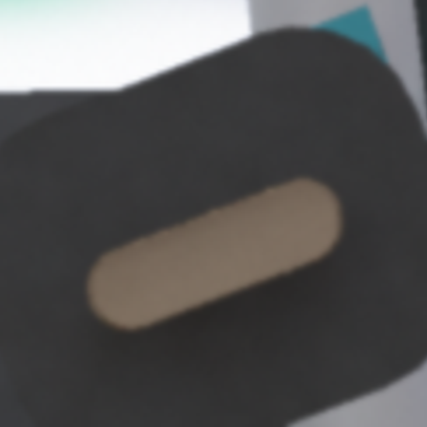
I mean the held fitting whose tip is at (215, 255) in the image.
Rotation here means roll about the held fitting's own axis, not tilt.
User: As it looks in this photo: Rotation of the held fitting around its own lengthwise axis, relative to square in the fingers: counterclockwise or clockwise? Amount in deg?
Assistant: counterclockwise, 13°
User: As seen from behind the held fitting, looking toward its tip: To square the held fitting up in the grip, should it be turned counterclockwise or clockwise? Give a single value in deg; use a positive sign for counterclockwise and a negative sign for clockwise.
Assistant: 13
